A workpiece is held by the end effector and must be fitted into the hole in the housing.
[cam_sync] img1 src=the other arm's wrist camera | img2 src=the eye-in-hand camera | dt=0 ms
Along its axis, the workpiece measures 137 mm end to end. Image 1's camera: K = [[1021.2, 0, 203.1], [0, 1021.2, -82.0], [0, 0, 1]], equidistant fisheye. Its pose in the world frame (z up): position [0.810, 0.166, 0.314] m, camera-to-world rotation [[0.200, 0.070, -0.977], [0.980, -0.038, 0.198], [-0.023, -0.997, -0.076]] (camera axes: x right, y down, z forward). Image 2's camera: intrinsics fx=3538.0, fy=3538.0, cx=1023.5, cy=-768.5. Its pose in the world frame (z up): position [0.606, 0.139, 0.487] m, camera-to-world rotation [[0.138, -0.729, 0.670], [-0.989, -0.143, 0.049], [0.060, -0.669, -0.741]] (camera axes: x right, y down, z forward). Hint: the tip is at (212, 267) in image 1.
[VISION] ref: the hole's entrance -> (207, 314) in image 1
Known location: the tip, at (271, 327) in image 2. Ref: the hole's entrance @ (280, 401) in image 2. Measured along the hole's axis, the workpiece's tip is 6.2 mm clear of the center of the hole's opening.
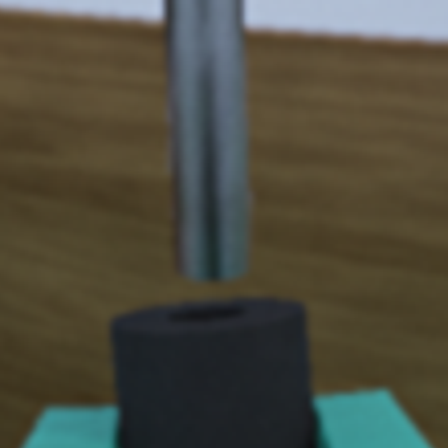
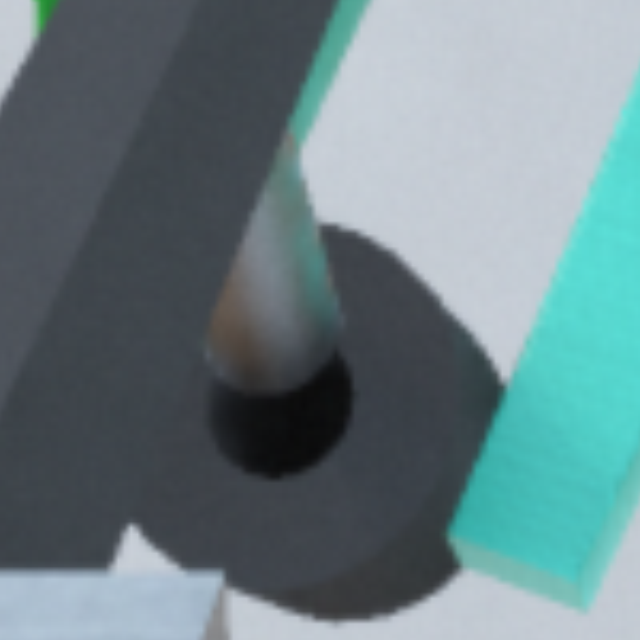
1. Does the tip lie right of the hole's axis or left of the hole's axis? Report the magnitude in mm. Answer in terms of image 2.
Right, 0.2 mm
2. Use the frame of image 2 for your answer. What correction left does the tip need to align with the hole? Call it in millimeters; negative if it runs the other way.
0.2
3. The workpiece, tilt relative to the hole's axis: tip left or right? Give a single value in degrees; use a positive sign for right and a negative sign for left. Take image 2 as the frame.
-2
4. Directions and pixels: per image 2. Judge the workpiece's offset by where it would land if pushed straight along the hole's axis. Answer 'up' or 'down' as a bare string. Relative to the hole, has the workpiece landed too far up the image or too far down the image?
up
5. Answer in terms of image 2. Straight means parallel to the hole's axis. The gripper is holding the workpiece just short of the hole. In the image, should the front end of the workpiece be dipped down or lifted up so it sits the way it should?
up
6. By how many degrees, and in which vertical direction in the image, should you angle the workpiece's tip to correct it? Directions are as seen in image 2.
14° up
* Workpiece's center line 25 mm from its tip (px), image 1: (205, 56)
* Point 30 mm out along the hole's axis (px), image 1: (187, 69)
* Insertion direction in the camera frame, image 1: [0.08, 0.97, -0.22]
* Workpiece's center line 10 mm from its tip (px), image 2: (253, 267)
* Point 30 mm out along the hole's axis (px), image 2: (190, 340)
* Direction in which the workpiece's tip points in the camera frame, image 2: [-0.05, 0.62, 0.78]
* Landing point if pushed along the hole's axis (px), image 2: (288, 340)
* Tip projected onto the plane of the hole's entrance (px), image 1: (217, 318)
